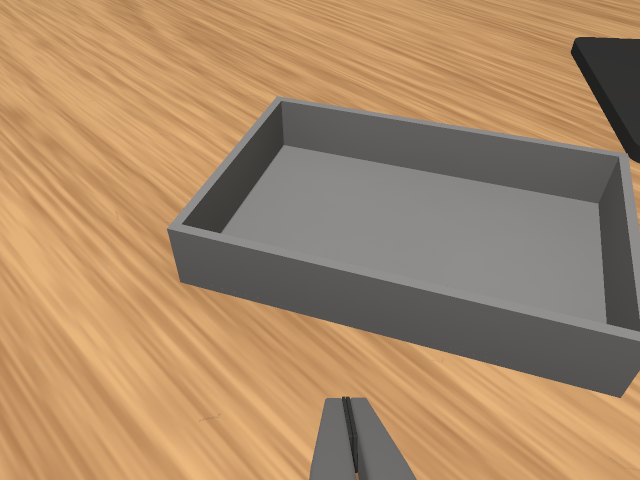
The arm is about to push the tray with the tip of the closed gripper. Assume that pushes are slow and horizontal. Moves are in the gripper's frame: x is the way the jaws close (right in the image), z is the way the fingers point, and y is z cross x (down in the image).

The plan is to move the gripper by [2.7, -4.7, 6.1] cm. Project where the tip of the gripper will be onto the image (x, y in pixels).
[400, 239]

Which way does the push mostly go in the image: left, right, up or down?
up

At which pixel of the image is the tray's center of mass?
[411, 225]

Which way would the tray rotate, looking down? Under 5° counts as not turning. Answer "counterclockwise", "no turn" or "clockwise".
no turn
